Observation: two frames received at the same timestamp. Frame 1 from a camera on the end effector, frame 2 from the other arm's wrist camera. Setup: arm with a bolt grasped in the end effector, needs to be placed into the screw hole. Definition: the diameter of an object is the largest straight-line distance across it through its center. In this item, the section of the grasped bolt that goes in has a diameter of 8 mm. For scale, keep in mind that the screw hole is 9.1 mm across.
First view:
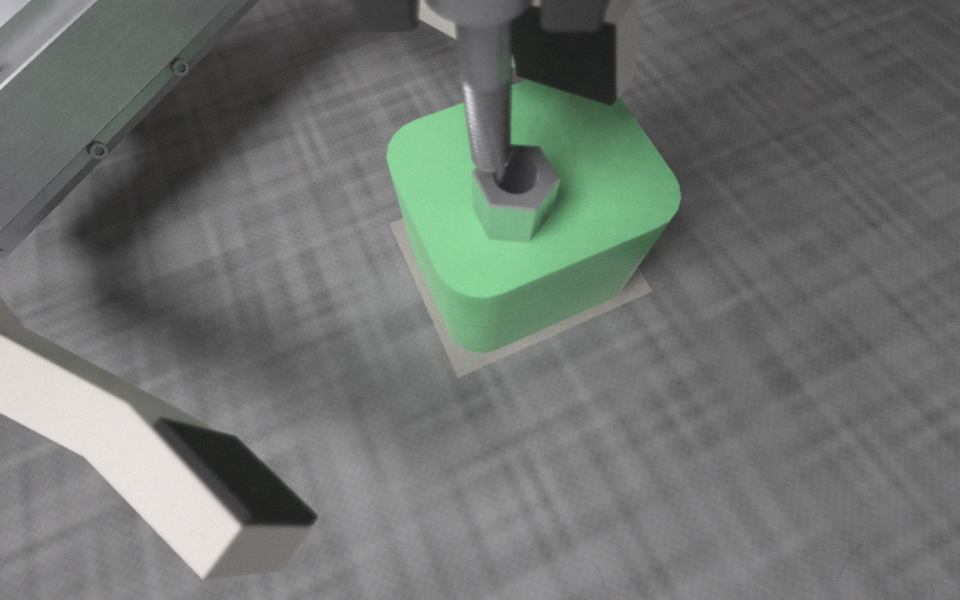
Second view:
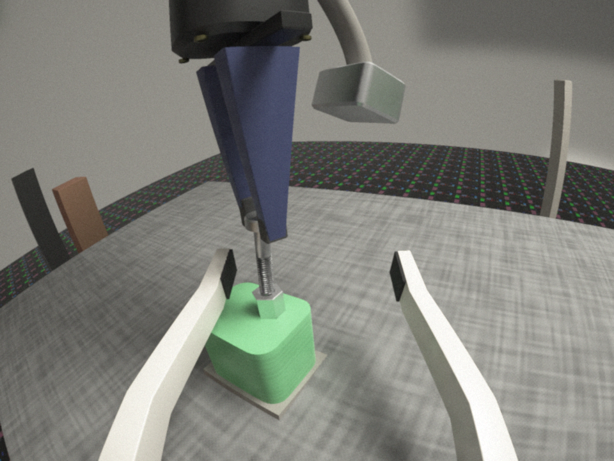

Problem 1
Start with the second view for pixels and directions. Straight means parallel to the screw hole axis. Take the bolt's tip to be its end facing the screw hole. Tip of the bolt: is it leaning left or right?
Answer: Left.
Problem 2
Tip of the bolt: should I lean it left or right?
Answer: Right.
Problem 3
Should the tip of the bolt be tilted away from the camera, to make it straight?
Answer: No
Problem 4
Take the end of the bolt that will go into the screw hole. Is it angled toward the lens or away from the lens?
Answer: Away from the lens
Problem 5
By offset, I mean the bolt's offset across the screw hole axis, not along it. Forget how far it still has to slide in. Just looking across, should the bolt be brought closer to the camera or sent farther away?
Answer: farther away
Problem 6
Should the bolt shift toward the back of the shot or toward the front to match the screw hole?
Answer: Toward the back
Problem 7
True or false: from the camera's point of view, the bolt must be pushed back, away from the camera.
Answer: True
